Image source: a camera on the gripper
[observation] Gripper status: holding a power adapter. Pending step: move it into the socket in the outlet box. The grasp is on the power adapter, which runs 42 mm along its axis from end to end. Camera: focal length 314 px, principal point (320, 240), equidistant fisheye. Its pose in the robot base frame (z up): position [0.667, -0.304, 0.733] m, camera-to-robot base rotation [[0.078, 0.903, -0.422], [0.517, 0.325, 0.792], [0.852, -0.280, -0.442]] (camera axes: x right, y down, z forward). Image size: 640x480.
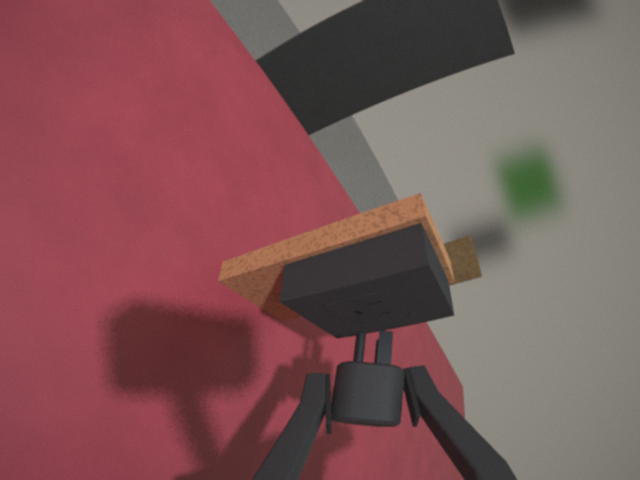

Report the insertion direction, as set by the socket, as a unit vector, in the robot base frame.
[-0.97, 0.25, 0.00]
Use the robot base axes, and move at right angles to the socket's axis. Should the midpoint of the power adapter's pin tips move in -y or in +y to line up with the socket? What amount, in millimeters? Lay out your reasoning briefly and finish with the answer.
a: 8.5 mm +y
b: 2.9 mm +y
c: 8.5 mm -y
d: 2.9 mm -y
Move right ≈ -2.4 mm, along [0.10, 0.37, 0.92]
Move away from the camera ≈ -8.5 mm, along [0.23, 0.89, -0.39]
y: -2.4 × 0.37 + -8.5 × 0.89 = -8.5 mm
Answer: c
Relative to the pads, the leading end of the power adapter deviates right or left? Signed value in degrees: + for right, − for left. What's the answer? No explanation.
10
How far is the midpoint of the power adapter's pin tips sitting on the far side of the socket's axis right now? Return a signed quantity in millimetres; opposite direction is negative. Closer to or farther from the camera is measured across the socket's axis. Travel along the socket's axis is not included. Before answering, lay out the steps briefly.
Leading end at (373, 334), socket at (367, 311)
Gap along the axis ≈ 8.8 mm
Pushed straight in, it lands at (373, 318)
Its miss has a component of 7.2 px away from the camera
Scale that way ≈ 0.84 px/mm
Offset = 7.2 / 0.84 = 8.6 mm
Answer: 8.6
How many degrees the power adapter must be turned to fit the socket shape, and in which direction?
29° counterclockwise
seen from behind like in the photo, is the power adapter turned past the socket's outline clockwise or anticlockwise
clockwise
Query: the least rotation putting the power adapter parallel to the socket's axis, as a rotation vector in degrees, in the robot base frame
[-1, -5, 3]
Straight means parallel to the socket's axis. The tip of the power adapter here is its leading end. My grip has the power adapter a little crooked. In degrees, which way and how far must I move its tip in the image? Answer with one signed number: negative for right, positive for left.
6°
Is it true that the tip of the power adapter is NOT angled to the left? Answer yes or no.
yes
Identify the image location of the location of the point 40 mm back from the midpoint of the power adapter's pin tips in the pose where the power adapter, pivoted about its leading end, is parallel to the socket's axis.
(374, 419)
